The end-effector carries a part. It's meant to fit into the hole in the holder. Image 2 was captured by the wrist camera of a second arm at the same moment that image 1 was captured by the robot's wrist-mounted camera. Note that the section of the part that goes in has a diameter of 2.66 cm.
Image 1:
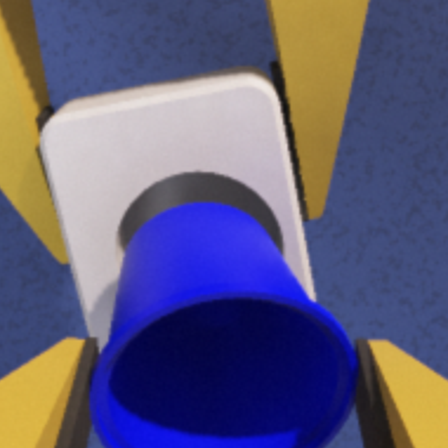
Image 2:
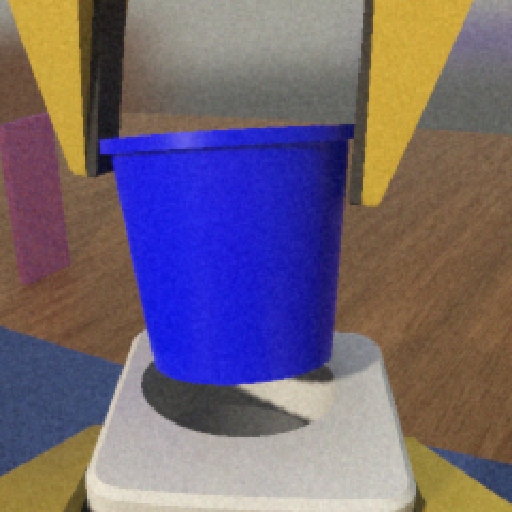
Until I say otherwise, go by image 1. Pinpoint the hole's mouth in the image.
(199, 252)
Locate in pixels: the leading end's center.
(198, 270)
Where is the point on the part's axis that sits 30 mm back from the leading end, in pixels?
(222, 384)
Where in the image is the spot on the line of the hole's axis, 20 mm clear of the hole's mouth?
(195, 299)
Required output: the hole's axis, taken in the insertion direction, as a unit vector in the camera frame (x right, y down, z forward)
[0.02, -0.16, 0.99]
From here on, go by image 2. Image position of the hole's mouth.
(239, 382)
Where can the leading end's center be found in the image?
(243, 357)
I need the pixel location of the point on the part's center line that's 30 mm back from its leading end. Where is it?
(230, 157)
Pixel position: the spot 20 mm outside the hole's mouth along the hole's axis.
(243, 258)
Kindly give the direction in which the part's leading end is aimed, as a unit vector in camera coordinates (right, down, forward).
[0.06, 1.00, 0.08]
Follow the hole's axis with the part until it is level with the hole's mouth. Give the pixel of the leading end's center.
(242, 375)
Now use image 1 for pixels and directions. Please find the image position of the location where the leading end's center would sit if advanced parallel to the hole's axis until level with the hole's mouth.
(199, 263)
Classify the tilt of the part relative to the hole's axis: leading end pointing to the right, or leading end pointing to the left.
left
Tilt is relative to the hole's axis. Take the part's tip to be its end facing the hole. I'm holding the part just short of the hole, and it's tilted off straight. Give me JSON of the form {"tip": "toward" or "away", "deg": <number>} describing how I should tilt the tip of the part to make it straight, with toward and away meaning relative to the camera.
{"tip": "away", "deg": 11}
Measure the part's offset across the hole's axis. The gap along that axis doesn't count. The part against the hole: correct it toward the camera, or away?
toward the camera
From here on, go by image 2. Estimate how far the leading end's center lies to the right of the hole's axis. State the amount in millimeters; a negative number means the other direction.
+0.5
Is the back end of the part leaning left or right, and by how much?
Left, 5°
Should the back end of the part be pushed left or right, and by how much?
Right, 5°
